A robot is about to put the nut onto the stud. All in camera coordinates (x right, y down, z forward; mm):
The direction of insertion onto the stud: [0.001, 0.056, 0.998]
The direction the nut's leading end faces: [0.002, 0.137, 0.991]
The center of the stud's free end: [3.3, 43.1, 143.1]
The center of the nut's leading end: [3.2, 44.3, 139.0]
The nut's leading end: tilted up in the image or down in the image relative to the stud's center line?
Down
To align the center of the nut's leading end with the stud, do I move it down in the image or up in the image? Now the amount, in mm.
Up, 1 mm
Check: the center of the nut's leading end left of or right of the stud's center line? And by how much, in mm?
0 mm
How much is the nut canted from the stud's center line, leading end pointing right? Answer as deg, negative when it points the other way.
0
